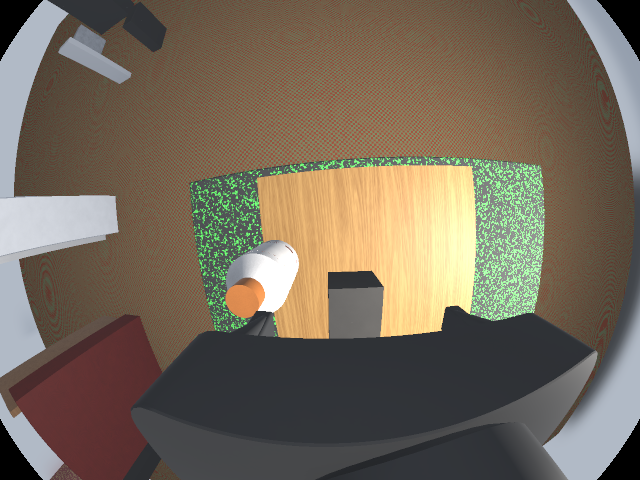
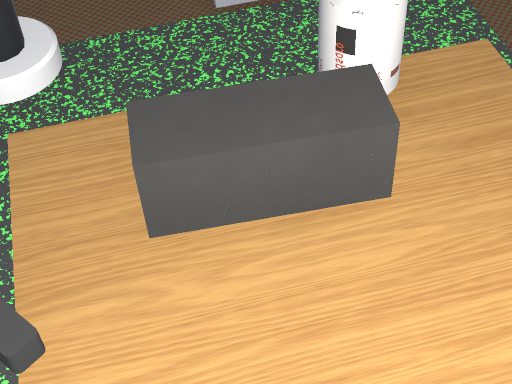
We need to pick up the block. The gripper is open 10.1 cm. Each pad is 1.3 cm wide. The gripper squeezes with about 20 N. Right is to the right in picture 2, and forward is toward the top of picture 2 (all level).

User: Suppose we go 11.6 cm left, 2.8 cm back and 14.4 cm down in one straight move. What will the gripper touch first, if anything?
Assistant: Nothing
